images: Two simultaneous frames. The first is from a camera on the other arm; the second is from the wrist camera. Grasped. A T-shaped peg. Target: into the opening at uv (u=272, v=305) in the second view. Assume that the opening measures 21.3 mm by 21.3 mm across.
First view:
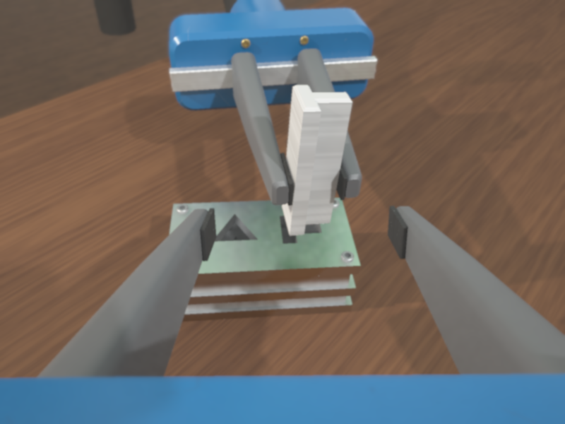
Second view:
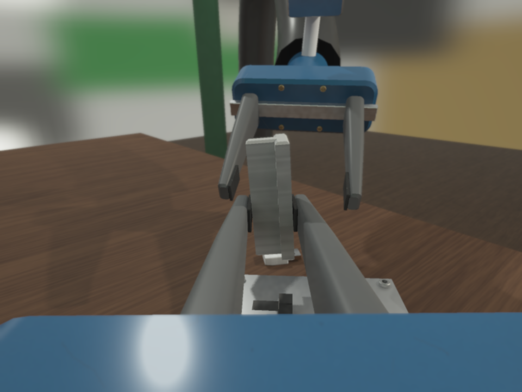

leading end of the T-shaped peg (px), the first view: (306, 221)
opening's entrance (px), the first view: (301, 228)
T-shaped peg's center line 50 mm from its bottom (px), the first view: (320, 127)
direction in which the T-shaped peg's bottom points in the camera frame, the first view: [-0.07, 0.76, 0.64]
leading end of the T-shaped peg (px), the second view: (274, 252)
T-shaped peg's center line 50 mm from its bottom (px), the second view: (268, 165)
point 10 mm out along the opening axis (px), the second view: (272, 290)
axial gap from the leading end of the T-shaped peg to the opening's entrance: 22 mm
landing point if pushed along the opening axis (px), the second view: (274, 285)
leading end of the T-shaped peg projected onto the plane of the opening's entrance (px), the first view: (304, 253)

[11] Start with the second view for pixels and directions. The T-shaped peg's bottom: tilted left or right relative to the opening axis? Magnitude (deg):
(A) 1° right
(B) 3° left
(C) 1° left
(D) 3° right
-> D

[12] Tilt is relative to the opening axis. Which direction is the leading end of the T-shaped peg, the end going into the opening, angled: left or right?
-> right

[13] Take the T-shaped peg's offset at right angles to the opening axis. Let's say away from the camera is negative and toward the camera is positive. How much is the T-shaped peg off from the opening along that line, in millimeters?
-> -18 mm

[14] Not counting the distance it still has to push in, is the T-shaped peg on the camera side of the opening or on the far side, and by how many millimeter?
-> On the far side, 18 mm.

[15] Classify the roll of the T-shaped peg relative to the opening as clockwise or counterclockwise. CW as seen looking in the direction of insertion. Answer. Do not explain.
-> counterclockwise

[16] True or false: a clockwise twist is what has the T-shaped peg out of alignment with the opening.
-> False

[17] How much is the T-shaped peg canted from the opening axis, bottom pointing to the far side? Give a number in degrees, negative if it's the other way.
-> 1

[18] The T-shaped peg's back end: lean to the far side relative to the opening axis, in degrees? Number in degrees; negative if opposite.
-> -1

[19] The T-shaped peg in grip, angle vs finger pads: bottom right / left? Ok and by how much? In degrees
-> right, 4°
